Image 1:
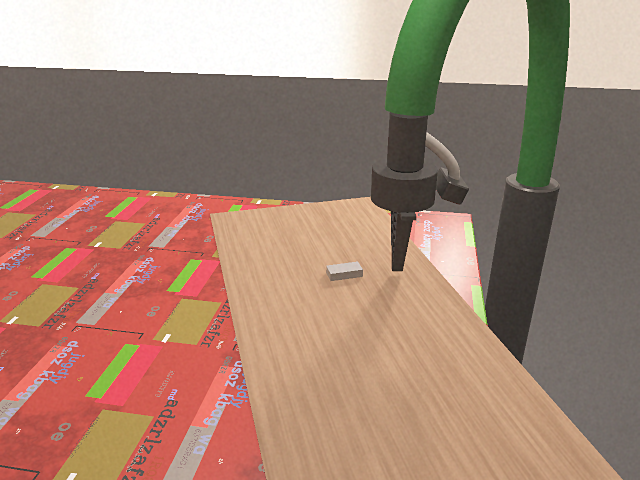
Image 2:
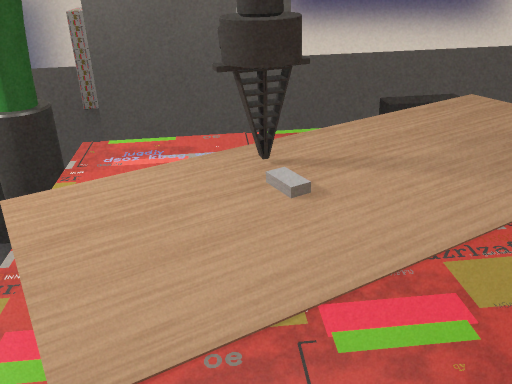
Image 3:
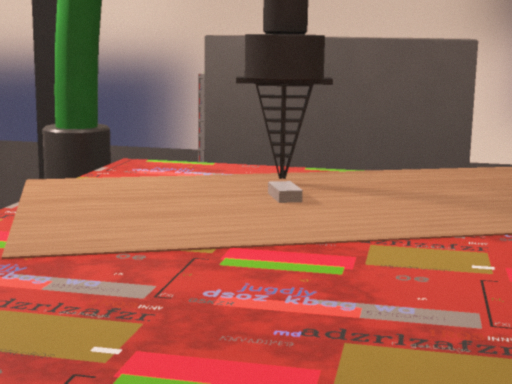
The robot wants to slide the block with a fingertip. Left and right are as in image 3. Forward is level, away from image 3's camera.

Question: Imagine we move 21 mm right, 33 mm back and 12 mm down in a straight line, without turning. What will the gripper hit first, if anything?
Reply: The table
